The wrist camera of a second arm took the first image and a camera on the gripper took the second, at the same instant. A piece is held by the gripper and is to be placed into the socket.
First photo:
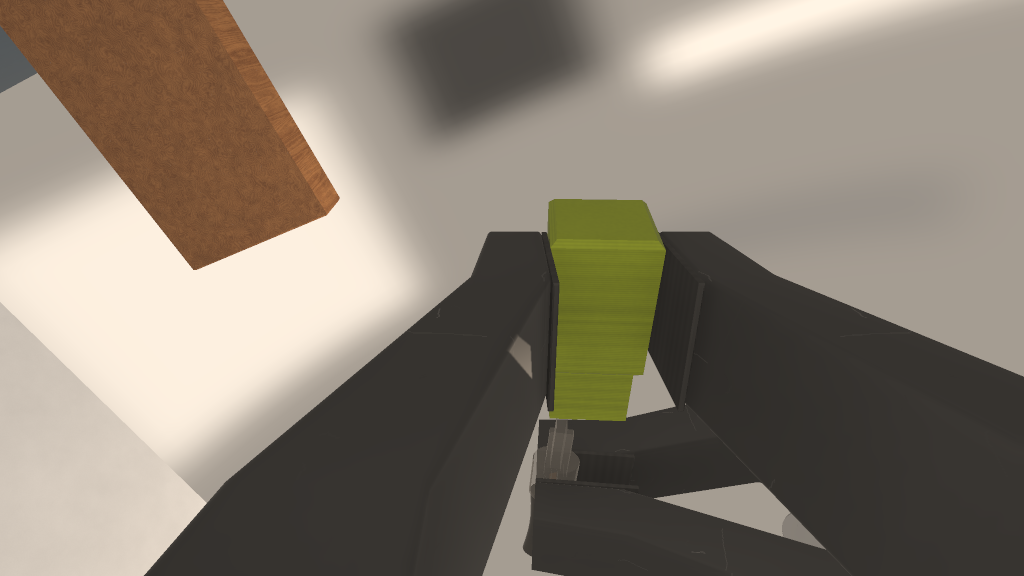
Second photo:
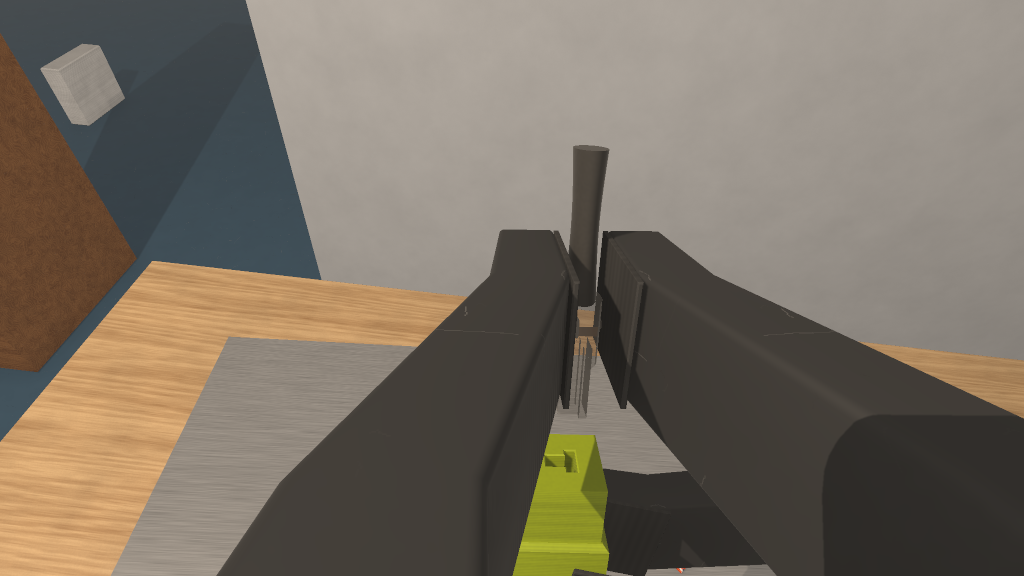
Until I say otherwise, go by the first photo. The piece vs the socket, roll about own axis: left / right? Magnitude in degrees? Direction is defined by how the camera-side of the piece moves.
left, 2°
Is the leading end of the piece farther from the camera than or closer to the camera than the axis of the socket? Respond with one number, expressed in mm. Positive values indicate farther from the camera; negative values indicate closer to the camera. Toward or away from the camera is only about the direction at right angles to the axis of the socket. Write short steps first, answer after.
The first photo: tip at (562, 424), socket at (584, 392)
The second photo: tip at (570, 411), socket at (561, 460)
Let g be the gap along the axis, d the offset away from the first photo's camera, and s the offset to the right in the first photo
s ≈ -4.5 mm
In the first photo it looks 7.9 mm out along the axis: 0.72 g - 0.69 d - 0.02 s = 7.9
In the second photo it looks 1.0 mm across the axis (right is positive): -0.97 d + 0.26 s = 1.0
Solving: g = 8.7 mm, d = -2.2 mm
So: -2.2
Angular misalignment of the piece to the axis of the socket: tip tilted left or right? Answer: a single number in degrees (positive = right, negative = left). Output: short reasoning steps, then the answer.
Tip at (562, 424)
10 mm back along its center line: (557, 452)
If it were straight, that would be at (559, 453)
The difference has a component of 2.6 px left
At about 4.14 px/mm, that's 2.6 / 4.14 = 0.6 mm
Its rear end leans asin(0.6 / 10) = 3° that way, so its tip points right
So: 3
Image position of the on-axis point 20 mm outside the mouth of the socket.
(578, 451)
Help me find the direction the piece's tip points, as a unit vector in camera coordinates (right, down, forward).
[0.05, -0.83, -0.55]
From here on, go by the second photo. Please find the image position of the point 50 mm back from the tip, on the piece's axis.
(590, 159)
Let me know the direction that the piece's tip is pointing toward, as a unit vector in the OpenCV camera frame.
[-0.02, 0.94, 0.35]
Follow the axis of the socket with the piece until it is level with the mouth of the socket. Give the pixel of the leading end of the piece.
(567, 445)
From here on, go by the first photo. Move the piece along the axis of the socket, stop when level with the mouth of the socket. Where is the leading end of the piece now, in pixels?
(564, 397)
